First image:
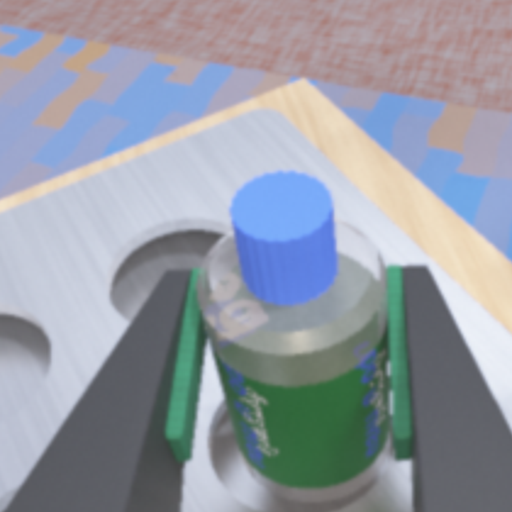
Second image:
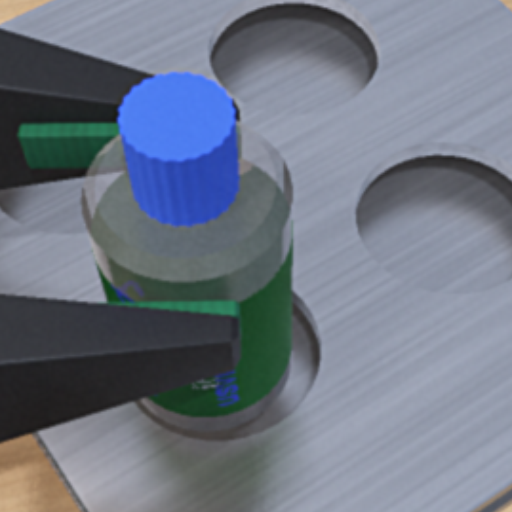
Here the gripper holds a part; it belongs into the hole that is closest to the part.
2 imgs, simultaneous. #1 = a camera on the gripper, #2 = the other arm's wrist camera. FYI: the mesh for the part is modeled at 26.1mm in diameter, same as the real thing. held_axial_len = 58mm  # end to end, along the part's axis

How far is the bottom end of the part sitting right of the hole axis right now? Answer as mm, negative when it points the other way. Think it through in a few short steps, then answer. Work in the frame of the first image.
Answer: Lower end at x=315, y=442, hole at x=300, y=435
Gap along the axis ≈ 0.2 mm
Pushed straight in, it lands at x=315, y=442
Its miss has a component of 13.6 px right
Scale that way ≈ 5.75 px/mm
Offset = 13.6 / 5.75 = 2.4 mm
Answer: +2.4

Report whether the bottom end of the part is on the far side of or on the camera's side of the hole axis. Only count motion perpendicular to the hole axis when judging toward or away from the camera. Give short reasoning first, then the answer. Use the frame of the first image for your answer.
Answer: The first image: lower end at x=315, y=442, hole at x=300, y=435
The second image: lower end at x=210, y=362, hole at x=219, y=349
Let g be the gap along the axis, d the offset away from the first image's camera, and s the offset to the right in the first image
s ≈ 2.4 mm
In the first image it looks -1.5 mm out along the axis: 0.53 g + 0.85 d - 0.01 s = -1.5
In the second image it looks -1.8 mm across the axis (right is positive): 1.0 d + 0.05 s = -1.8
Solving: g = 0.3 mm, d = -1.9 mm
Answer: camera's side

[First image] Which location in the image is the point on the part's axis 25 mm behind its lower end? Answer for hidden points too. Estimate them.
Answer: x=302, y=359

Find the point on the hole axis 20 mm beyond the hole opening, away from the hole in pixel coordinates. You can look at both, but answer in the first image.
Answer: x=289, y=371

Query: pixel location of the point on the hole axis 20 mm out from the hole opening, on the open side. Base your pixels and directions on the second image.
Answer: x=212, y=281

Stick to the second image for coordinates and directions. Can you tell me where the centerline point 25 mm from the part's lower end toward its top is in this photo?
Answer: x=198, y=277

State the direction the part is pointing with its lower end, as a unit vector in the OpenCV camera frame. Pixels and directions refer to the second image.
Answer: [-0.01, 0.46, 0.89]

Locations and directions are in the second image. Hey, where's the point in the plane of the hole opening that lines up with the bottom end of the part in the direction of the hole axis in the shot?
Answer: x=210, y=363

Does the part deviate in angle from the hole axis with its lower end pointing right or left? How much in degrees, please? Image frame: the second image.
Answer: 0°
